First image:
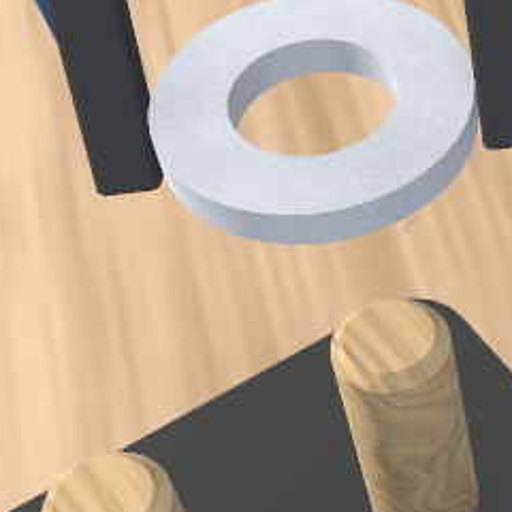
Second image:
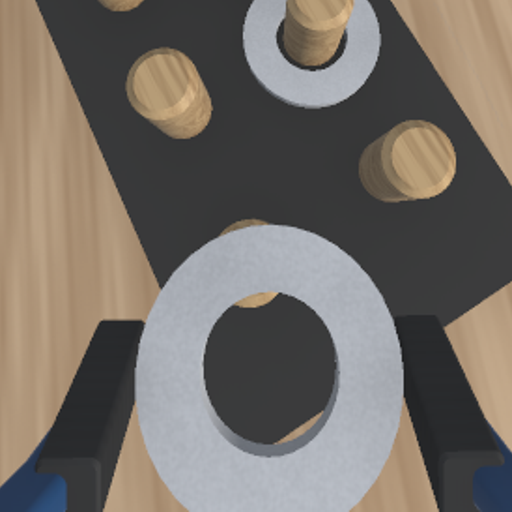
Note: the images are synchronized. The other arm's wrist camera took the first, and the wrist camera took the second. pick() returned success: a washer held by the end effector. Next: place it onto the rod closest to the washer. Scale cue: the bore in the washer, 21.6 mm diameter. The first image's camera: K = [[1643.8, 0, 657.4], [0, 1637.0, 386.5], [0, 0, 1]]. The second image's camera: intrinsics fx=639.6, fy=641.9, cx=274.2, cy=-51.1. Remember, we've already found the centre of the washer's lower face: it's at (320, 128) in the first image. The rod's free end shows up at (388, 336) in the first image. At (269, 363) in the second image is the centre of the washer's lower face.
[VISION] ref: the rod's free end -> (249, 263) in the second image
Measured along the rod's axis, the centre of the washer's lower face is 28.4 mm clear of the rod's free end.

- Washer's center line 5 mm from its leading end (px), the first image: (313, 100)
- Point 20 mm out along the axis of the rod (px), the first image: (367, 240)
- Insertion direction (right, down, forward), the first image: [0.01, 0.60, 0.80]
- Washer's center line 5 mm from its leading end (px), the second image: (269, 370)
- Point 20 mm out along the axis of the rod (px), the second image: (246, 270)
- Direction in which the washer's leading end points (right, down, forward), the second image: [-0.01, 0.38, 0.92]
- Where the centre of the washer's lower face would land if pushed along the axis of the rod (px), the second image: (269, 333)
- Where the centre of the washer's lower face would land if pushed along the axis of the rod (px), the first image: (354, 270)
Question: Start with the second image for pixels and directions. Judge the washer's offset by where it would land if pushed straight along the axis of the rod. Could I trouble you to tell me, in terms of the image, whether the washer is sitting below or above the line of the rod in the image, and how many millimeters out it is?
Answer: Below, 13 mm
